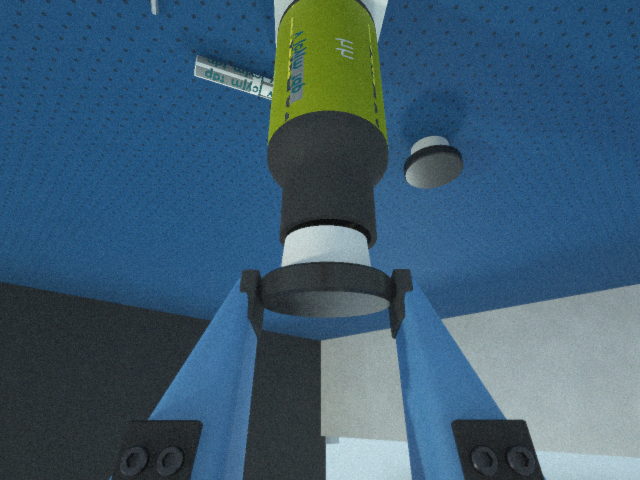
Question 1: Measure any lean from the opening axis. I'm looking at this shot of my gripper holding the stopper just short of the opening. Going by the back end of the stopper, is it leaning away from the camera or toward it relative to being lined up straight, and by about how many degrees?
Away from the camera, 4°
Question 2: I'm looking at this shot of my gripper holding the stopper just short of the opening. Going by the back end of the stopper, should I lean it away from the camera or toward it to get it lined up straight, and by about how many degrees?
Toward the camera, 4°
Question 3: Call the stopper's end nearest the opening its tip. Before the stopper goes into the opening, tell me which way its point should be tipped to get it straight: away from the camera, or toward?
Away
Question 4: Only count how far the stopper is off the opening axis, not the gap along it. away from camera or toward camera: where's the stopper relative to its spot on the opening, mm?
toward camera, 3 mm
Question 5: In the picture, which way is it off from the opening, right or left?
left
